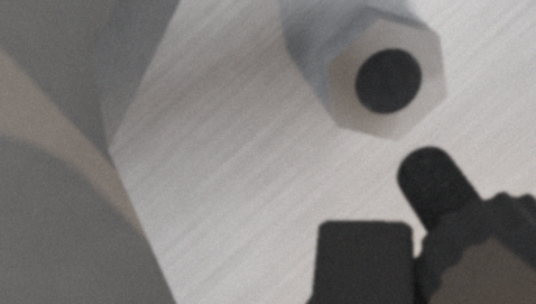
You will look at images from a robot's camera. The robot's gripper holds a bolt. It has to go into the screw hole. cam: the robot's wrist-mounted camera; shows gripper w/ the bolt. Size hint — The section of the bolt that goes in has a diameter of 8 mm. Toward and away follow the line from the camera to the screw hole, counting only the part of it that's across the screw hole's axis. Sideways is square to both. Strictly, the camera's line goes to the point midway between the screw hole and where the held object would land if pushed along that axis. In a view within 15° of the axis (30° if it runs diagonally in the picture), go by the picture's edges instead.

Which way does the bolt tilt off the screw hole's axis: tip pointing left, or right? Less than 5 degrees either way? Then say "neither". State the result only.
neither
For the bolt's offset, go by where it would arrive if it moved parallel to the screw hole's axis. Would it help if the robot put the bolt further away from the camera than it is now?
No
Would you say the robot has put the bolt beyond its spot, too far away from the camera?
Yes
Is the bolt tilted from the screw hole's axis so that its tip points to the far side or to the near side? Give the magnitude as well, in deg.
2.1 degrees to the near side
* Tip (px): [424, 171]
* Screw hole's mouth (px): [388, 81]
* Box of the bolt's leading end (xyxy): [395, 144, 452, 197]
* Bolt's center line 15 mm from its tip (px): [468, 236]
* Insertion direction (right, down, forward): [-0.28, -0.36, 0.89]
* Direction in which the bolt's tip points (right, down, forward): [-0.27, -0.42, 0.87]
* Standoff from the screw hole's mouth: 10.5 mm
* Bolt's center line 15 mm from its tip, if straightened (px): [470, 229]
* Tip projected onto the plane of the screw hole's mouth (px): [397, 138]
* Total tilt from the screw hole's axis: 3.4 degrees
